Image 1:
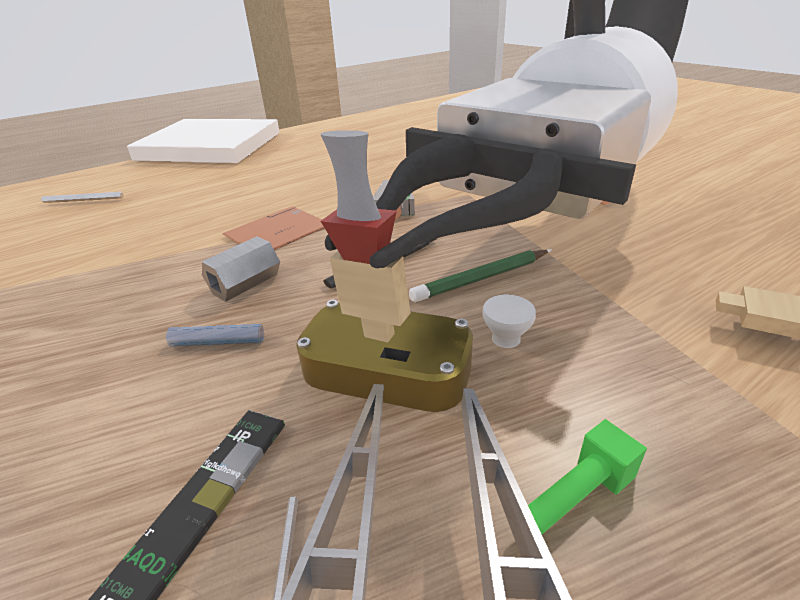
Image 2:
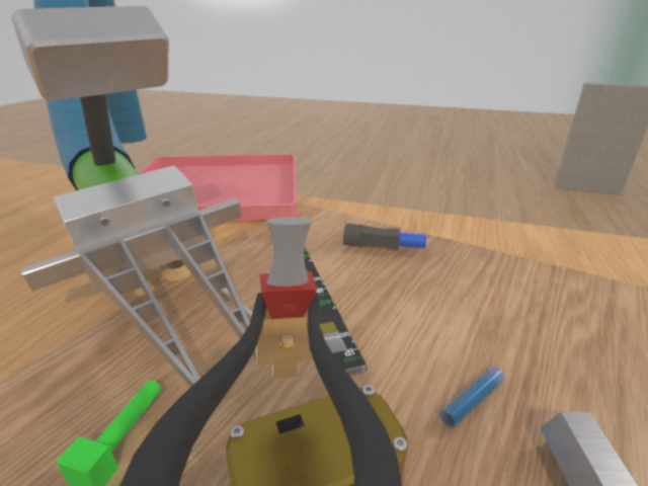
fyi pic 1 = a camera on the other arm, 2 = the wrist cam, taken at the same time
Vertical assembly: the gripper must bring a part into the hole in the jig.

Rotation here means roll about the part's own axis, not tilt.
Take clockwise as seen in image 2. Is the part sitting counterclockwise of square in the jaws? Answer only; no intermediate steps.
yes

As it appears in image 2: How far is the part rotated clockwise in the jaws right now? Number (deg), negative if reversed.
-11

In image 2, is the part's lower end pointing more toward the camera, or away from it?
away
